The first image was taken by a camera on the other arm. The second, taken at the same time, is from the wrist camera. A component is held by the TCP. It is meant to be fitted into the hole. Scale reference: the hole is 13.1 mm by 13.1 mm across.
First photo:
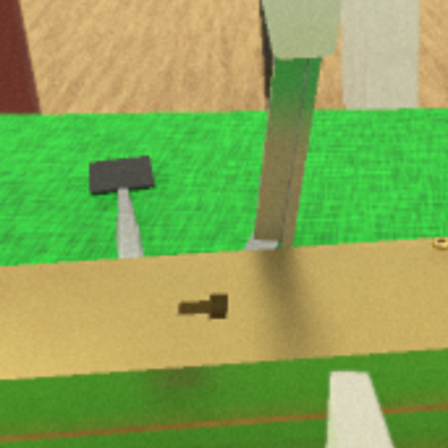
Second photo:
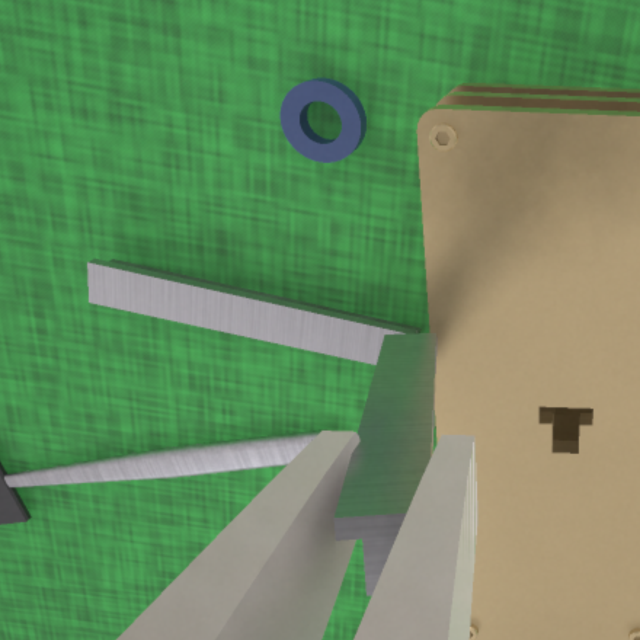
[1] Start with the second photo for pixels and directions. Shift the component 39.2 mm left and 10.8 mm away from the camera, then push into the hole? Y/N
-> No. That move goes the wrong way. Tilt the component's tail end 8 deg left and 12 deg away from the camera, pivoting on its tip. Move the component 39.2 mm right and 10.8 mm away from the camera. Then guide it straight in.
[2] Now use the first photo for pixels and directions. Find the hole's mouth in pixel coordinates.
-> [202, 307]
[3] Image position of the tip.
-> [272, 236]
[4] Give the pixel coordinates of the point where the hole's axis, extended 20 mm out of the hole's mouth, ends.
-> [195, 239]
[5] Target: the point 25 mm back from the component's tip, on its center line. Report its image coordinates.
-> [282, 165]
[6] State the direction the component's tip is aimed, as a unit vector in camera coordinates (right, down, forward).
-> [-0.14, 0.78, 0.61]
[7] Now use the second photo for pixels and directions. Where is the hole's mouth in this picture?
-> [565, 430]
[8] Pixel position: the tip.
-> [411, 357]
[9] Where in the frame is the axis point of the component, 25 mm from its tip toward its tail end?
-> [406, 395]
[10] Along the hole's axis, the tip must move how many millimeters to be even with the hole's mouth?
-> 2.1 mm
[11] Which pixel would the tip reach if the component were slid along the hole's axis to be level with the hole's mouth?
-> [413, 353]
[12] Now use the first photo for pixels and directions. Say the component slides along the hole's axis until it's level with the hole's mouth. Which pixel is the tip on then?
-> [272, 242]
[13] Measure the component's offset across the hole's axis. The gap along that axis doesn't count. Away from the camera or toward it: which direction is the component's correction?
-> Toward the camera.
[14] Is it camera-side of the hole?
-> No.
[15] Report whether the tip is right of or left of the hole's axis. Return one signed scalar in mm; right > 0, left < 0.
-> 21.3
